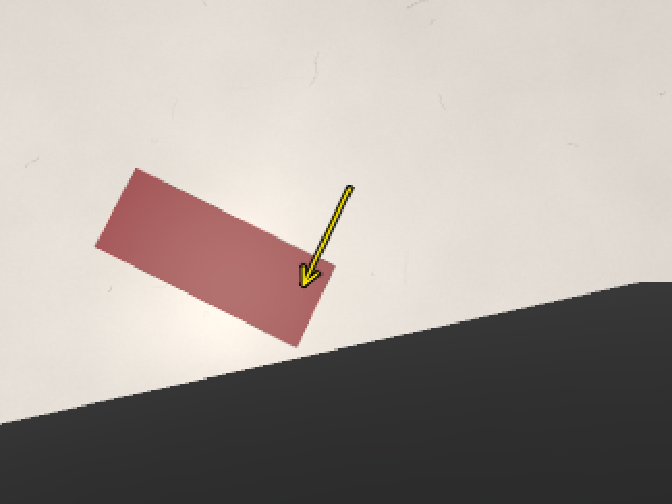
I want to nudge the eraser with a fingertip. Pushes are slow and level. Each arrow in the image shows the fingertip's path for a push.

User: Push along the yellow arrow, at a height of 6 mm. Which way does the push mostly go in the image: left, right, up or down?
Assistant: down

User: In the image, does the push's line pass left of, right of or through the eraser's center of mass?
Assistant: Right of it

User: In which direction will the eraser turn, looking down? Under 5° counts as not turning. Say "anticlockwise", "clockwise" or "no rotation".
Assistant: clockwise
